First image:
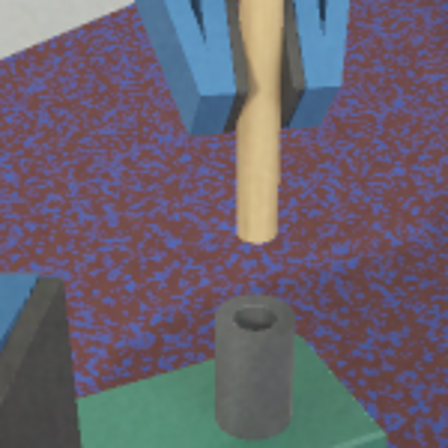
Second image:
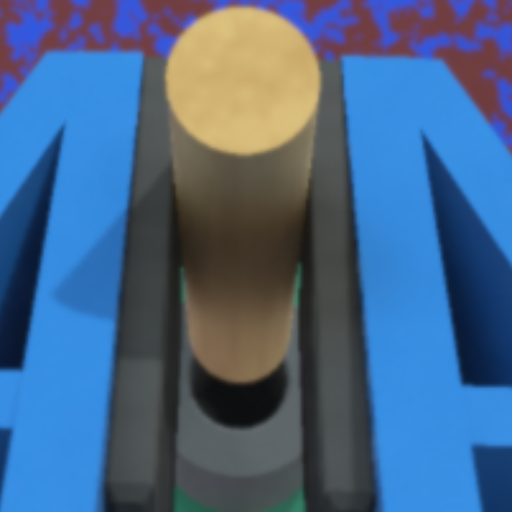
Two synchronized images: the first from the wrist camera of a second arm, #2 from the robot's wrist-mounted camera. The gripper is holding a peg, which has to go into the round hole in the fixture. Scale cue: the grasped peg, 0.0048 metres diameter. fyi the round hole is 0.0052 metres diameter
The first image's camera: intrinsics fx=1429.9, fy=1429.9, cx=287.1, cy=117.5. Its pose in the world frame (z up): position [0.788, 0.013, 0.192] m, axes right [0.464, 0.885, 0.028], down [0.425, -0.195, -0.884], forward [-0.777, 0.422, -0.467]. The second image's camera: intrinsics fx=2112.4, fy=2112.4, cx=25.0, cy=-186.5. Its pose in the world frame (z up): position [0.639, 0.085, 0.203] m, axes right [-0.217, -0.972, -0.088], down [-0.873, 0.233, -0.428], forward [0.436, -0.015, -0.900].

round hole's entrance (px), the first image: x=255, y=317
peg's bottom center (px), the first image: x=256, y=232
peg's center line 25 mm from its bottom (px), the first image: x=260, y=41
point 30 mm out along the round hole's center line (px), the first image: x=259, y=100
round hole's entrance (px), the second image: x=238, y=379
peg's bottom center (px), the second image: x=239, y=330
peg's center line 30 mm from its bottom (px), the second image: x=241, y=151
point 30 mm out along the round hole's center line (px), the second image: x=240, y=239
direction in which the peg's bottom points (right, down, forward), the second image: [0.09, 0.43, 0.90]
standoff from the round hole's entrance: 12.4 mm
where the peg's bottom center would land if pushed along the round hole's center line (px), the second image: x=238, y=379
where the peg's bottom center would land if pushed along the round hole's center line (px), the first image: x=255, y=317

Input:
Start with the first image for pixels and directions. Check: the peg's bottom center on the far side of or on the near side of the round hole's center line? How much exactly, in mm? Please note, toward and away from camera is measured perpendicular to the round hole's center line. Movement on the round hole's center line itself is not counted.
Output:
0.0 mm
